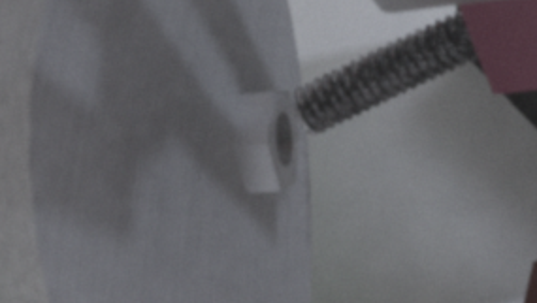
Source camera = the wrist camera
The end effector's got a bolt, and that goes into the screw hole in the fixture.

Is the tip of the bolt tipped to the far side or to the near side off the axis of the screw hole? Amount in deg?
Far side, 9 deg

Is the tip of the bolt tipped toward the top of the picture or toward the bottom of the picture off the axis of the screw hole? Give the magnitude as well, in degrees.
Down, 20 deg

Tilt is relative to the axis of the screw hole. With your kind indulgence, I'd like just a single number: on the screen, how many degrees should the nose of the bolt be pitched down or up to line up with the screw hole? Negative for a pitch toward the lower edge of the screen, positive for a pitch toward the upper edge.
+20°

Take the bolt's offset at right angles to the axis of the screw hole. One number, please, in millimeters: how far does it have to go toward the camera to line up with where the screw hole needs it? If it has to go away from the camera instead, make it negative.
-2 mm

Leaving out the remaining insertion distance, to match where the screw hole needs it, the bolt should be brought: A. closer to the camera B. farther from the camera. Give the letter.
B

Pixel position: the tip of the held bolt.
(304, 112)

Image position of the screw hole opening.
(284, 139)

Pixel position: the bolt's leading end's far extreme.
(314, 111)

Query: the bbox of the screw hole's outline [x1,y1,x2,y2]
[275, 110, 292, 167]

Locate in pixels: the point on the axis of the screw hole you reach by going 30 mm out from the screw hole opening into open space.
(472, 126)

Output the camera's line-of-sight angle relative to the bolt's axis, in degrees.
67 deg

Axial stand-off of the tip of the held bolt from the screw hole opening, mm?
4 mm

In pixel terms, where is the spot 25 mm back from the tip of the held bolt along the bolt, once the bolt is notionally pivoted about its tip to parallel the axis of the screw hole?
(465, 101)
